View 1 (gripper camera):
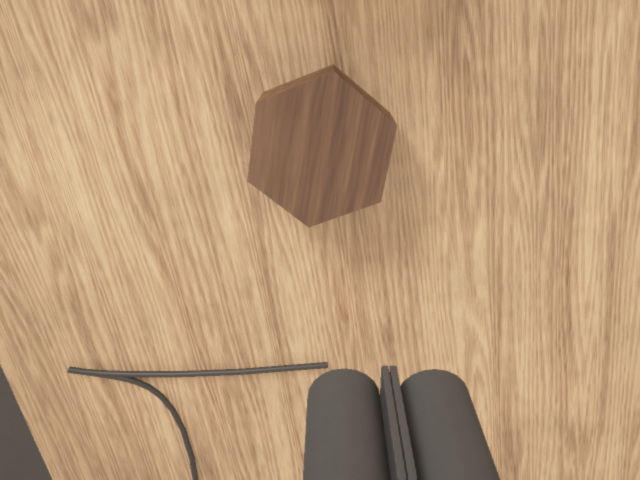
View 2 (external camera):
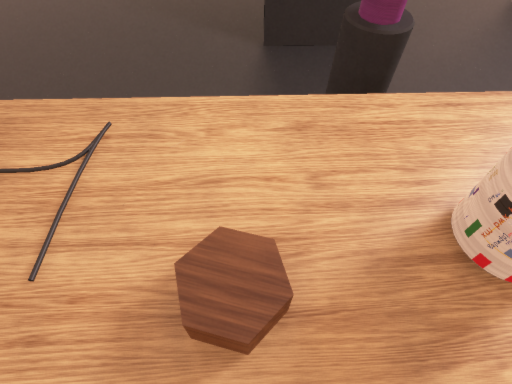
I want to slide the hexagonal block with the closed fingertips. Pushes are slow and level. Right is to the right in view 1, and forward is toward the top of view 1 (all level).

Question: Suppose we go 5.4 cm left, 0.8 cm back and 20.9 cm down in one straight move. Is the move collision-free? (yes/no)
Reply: no
